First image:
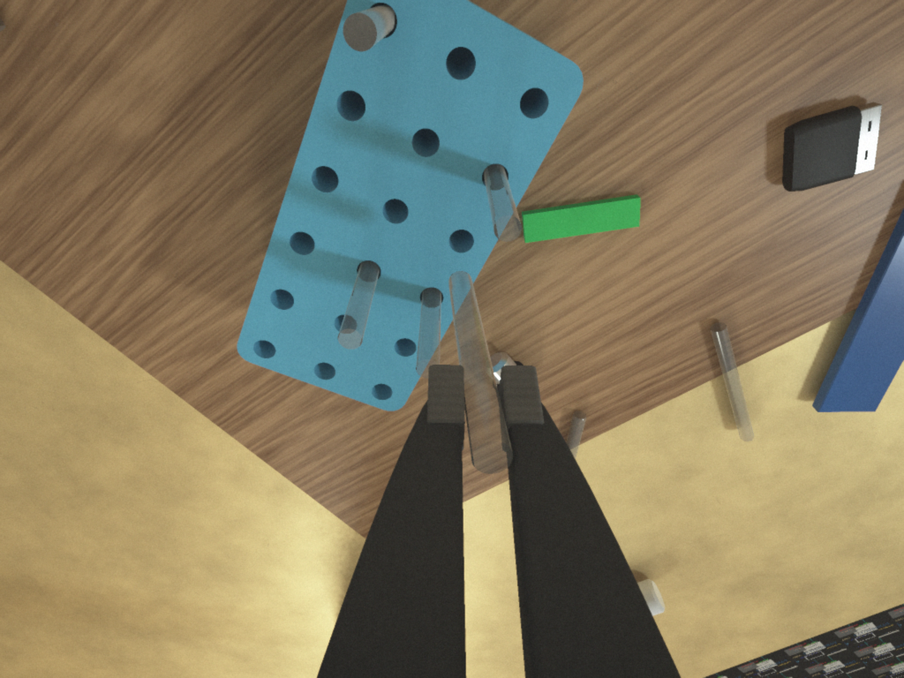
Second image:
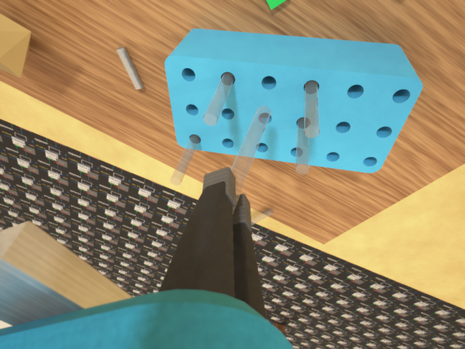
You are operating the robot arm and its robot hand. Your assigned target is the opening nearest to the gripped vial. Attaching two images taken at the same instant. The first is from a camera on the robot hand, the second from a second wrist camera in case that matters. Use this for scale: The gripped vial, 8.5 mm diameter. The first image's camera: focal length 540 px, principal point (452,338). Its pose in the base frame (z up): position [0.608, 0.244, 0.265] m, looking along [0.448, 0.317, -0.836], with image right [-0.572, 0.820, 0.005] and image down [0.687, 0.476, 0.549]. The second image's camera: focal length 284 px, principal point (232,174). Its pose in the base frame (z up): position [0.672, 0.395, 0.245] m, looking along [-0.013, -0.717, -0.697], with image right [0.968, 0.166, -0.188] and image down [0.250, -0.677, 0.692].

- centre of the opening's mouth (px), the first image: (461,241)

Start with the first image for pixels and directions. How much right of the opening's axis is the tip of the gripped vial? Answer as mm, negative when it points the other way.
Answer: -1.1

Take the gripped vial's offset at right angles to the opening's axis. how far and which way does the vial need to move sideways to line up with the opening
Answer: 1.1 mm right
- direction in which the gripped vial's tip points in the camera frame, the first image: [-0.05, -0.47, 0.88]

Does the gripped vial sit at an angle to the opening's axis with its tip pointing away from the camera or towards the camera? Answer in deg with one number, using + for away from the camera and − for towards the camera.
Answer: 5

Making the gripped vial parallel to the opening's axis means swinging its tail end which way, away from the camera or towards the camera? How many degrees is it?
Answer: away, 5°
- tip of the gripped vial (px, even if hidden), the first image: (460,281)
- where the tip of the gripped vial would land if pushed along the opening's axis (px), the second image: (269,84)
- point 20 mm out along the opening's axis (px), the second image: (265,97)
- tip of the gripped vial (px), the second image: (264,111)
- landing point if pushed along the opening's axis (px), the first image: (458,241)
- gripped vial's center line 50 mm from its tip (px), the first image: (472,348)

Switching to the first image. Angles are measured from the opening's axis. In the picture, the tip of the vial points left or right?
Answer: left

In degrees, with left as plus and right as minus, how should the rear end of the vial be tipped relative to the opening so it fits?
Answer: +3°
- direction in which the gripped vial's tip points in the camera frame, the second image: [0.29, -0.67, 0.68]
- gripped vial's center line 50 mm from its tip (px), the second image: (243,162)
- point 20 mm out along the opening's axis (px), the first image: (462,262)
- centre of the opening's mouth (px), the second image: (268,83)
